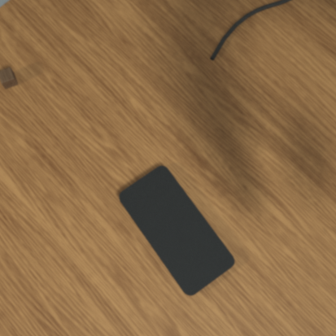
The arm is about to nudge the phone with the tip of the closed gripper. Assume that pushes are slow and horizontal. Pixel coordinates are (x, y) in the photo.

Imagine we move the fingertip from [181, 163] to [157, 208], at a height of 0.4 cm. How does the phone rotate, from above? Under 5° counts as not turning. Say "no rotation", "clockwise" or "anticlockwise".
anticlockwise

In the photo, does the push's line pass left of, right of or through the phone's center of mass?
Left of it

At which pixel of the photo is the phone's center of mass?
[175, 228]
